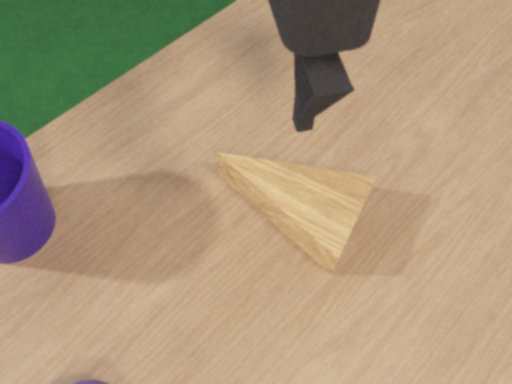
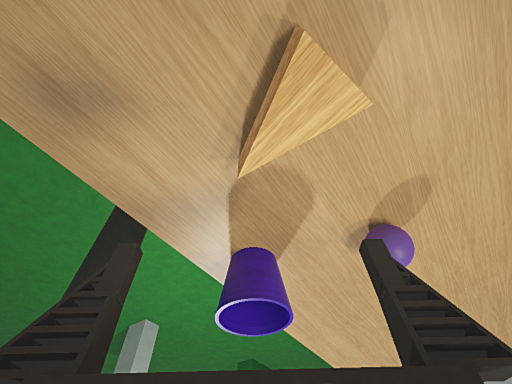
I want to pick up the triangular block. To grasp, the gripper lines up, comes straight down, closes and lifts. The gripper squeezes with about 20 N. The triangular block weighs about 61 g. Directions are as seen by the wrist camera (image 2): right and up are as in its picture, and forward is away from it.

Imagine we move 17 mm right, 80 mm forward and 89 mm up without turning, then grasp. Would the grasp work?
No.

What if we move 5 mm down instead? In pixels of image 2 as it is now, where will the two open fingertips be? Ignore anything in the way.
(141, 260) and (359, 257)

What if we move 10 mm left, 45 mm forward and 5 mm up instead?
(157, 223) and (313, 221)

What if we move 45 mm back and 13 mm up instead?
(64, 232) and (427, 227)

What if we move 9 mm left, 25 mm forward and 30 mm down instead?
(145, 295) and (324, 292)

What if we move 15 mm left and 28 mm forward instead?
(135, 236) and (310, 234)

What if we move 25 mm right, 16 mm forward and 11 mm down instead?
(208, 263) and (399, 260)
